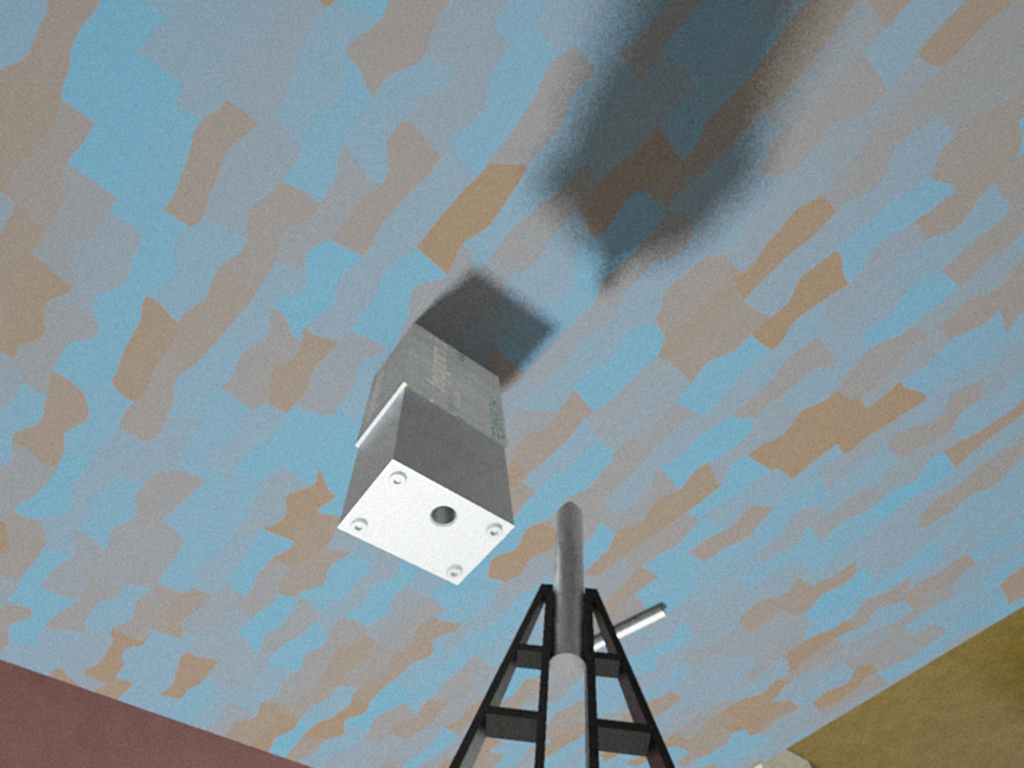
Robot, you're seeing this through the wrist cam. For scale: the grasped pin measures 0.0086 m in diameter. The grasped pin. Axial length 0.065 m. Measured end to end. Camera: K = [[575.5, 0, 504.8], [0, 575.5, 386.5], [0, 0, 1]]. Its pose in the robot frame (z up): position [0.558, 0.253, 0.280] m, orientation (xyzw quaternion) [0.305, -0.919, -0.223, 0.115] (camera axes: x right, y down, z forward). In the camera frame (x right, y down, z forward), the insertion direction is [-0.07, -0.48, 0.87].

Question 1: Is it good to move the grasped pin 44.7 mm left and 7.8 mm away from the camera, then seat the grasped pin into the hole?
Not yet. Tilt the grasped pin's tail end 10 degrees right and 6 degrees away from the camera, pivoting on its tip. Then make that move, and push it straight in.
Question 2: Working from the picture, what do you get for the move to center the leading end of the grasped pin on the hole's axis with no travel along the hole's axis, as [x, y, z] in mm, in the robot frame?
[27.6, 36.1, 0.0]
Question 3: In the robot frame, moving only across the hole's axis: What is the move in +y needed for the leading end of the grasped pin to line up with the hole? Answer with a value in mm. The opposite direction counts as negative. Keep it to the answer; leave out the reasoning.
+36.1
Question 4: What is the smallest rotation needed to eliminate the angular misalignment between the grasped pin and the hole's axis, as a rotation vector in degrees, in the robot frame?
[3, -11, 0]
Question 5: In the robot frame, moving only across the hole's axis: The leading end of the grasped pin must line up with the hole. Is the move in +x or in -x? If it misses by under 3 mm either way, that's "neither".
+x
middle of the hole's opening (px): [443, 516]
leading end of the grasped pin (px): [570, 505]
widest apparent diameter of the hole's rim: 25 px
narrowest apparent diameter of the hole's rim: 19 px
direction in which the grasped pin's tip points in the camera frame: [0.11, -0.40, 0.91]
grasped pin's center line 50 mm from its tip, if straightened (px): [602, 629]
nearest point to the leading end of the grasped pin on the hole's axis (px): [443, 537]
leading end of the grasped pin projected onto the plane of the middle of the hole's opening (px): [564, 485]
